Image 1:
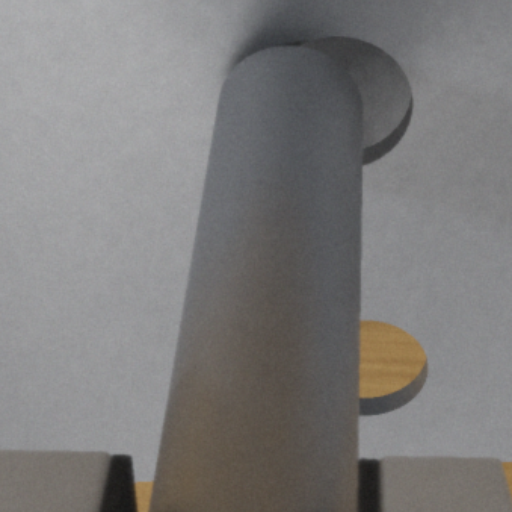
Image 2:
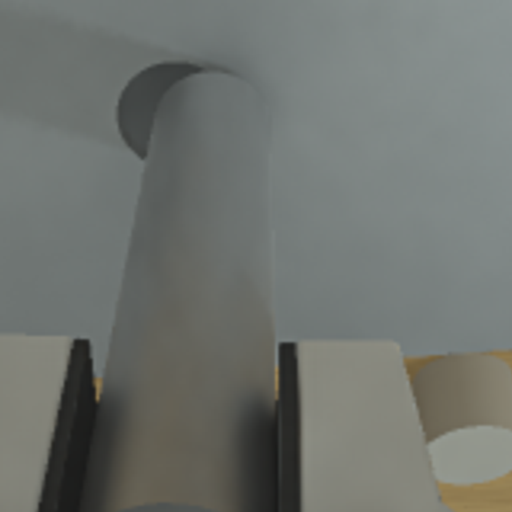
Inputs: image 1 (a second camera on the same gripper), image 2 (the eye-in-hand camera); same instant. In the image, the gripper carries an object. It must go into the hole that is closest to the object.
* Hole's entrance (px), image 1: (338, 105)
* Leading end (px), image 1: (290, 112)
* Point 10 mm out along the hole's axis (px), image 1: (337, 149)
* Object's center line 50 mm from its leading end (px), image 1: (265, 393)
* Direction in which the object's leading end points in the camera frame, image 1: [0.03, -0.68, 0.73]
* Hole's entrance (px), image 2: (175, 117)
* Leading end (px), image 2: (212, 125)
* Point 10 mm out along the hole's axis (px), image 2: (170, 144)
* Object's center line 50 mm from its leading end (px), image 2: (196, 308)
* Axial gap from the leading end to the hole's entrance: 2.4 mm
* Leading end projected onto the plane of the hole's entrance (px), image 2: (213, 119)
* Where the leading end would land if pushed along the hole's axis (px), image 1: (291, 102)

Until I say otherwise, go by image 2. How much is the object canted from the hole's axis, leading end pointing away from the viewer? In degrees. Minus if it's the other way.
0

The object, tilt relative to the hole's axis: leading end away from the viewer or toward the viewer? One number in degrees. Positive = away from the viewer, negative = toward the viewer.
0

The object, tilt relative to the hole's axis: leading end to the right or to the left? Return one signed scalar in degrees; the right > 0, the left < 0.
-1

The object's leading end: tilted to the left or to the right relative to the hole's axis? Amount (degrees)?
Left, 1°

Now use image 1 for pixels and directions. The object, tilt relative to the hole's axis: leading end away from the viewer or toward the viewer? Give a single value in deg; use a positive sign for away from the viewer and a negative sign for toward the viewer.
0
